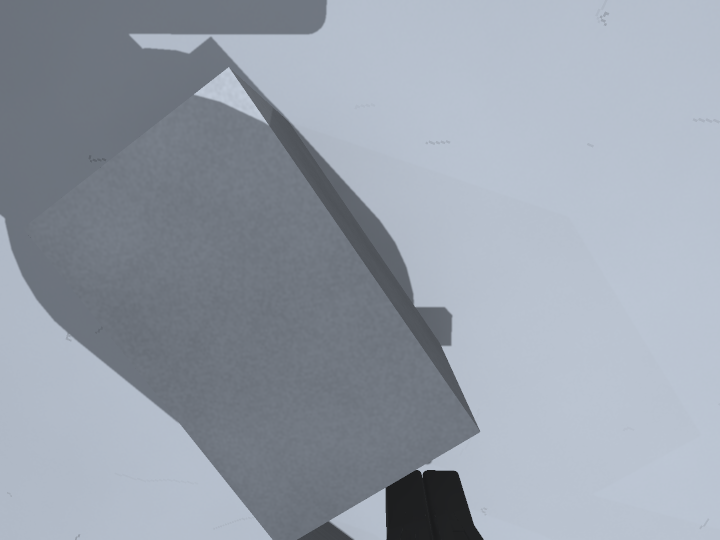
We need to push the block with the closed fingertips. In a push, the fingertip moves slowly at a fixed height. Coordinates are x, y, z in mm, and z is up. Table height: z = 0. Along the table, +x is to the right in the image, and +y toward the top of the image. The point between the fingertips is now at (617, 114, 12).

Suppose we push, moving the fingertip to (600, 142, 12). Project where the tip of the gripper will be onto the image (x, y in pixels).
(356, 386)

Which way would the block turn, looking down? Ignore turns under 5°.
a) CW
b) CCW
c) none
c
